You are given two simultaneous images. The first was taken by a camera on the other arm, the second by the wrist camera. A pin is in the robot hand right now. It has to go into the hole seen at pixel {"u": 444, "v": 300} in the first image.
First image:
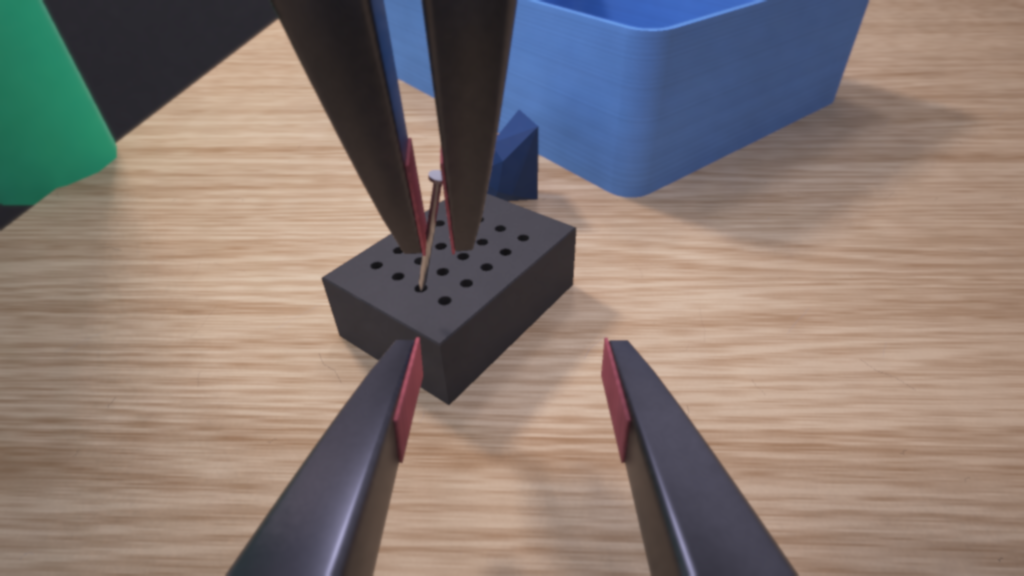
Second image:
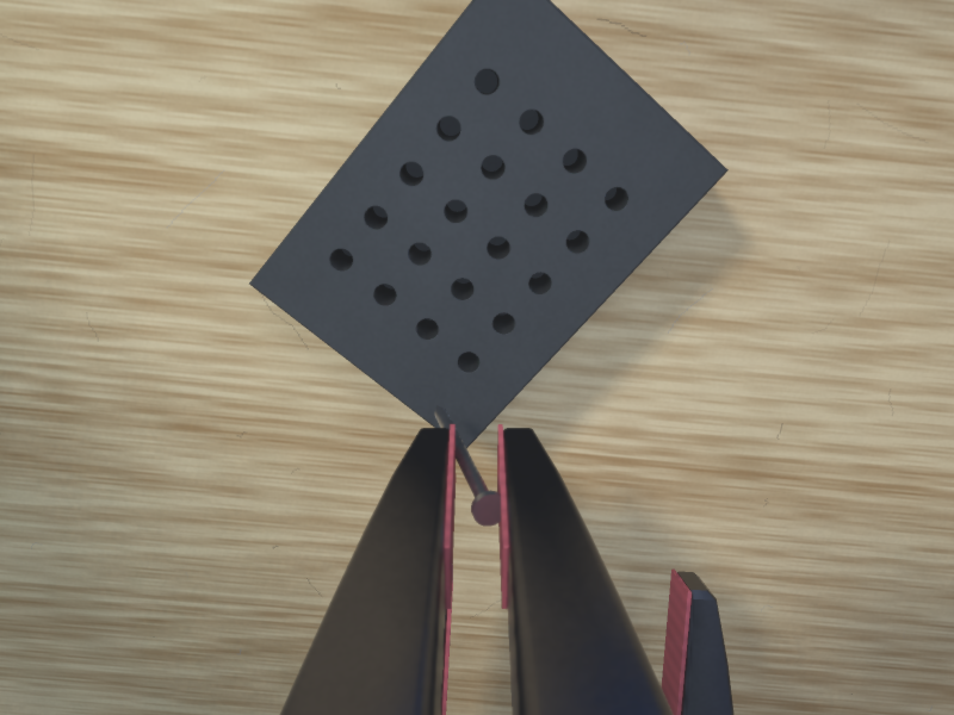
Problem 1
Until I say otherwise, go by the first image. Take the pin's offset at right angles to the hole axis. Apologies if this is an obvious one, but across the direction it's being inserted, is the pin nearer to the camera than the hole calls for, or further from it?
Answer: nearer
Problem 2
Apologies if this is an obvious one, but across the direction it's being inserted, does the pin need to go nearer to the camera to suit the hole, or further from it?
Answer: further
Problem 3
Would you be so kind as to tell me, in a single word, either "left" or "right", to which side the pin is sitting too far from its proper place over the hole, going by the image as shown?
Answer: left
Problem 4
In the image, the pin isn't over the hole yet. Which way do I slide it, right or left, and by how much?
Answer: Right, 5.7 mm
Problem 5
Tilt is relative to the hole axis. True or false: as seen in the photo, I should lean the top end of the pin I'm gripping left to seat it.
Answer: True
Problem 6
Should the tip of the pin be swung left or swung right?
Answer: It should be swung right.
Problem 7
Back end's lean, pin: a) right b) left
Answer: a
